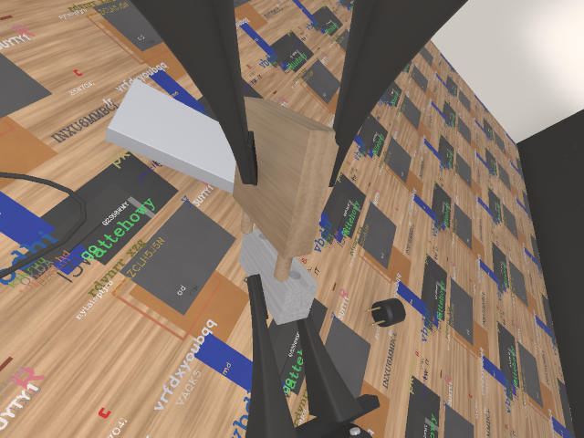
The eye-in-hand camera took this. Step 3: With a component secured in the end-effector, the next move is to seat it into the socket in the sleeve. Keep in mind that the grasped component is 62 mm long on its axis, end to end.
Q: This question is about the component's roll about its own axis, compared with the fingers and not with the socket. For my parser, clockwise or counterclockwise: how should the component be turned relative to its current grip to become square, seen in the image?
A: clockwise
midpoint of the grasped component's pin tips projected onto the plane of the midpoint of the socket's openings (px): (255, 279)
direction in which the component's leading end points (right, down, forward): [-0.18, 0.87, 0.46]
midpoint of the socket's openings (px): (278, 254)

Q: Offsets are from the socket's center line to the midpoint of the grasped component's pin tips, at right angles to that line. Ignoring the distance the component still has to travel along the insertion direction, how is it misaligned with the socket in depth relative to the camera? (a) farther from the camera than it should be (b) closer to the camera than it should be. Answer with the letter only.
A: b

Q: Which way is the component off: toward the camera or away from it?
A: Toward the camera, 26.0 mm.
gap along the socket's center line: 15.5 mm
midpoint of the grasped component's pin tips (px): (261, 252)

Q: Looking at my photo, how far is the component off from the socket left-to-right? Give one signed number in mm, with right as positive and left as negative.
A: -8.2 mm

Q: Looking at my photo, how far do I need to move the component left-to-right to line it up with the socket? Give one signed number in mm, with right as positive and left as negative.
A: +8.2 mm
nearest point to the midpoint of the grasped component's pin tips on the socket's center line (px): (284, 230)
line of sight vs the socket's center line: 57.6°

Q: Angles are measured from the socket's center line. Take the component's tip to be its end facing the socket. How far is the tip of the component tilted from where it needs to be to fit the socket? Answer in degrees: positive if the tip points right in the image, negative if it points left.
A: +2.6°

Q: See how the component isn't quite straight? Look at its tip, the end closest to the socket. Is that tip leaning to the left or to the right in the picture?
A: Right
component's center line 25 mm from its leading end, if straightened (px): (273, 202)

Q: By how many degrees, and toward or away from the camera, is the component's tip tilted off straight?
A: 1.6 degrees, away from the camera.

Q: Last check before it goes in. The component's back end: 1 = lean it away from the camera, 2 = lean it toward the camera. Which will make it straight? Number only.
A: 1
